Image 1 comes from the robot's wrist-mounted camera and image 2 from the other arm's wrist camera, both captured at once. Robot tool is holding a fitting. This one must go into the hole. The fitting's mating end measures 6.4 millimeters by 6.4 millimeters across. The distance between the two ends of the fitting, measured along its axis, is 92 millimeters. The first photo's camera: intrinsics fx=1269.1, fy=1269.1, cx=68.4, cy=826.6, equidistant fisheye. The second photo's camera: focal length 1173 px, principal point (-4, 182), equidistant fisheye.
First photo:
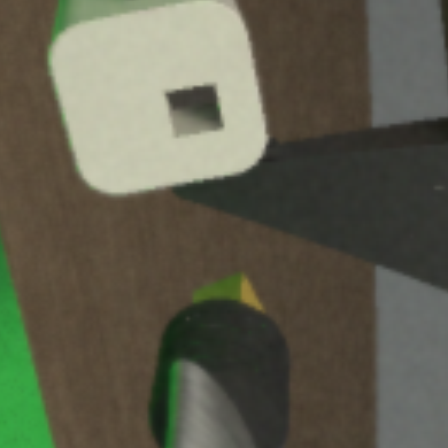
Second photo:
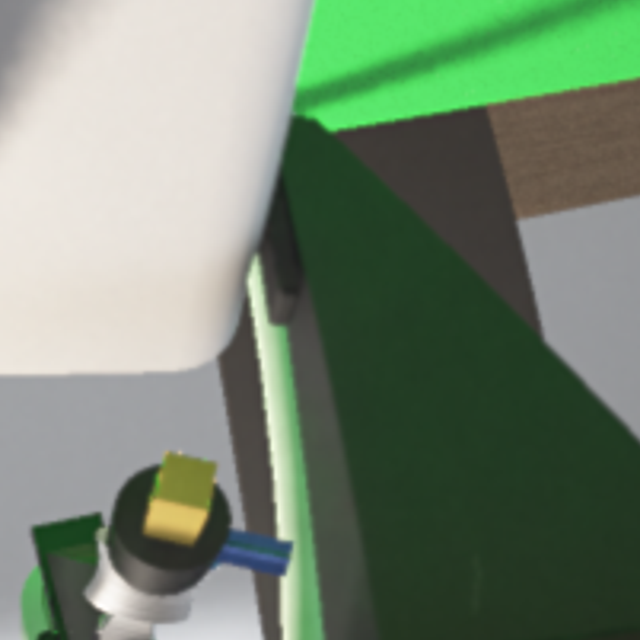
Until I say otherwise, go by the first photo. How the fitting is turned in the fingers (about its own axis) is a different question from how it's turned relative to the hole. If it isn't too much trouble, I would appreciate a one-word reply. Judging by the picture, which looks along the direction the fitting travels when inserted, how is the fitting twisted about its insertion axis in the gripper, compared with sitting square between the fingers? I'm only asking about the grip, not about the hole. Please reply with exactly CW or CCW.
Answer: CCW
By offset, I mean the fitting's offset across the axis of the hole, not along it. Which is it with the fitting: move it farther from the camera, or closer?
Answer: Move it closer to the camera, 11.9 mm.
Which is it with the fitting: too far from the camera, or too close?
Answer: Too far from the camera, 11.9 mm.
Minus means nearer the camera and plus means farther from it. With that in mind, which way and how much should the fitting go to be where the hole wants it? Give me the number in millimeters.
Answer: -11.9 mm
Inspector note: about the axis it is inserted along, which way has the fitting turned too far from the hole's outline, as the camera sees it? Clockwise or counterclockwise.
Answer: counterclockwise
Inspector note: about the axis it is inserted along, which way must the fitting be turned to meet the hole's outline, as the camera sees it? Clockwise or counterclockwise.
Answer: clockwise
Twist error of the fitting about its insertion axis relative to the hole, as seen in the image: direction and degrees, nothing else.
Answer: counterclockwise 16°
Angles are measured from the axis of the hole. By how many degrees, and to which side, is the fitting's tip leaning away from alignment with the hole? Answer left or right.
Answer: 7 degrees, right
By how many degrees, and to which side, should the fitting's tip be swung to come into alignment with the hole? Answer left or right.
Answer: 7 degrees, left
